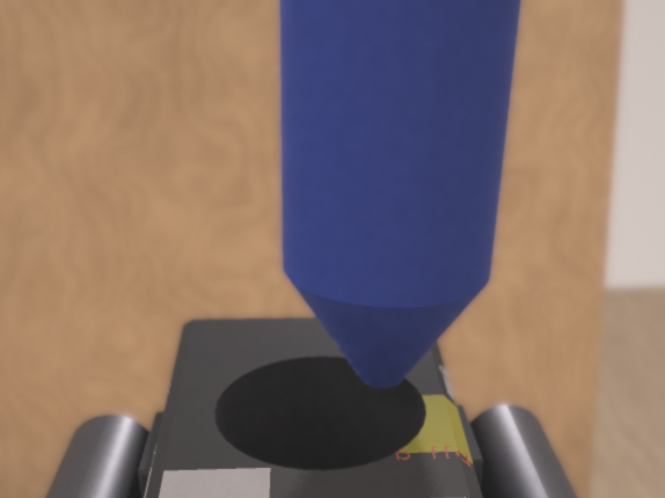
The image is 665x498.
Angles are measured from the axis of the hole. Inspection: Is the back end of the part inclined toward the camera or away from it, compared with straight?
The back end is inclined 3.6° away from the camera.
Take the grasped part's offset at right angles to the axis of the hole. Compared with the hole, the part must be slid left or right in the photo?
Left
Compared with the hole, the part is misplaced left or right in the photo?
Right
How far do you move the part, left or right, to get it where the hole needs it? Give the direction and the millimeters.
8 mm left
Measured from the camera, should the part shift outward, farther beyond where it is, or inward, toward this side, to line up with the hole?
Inward
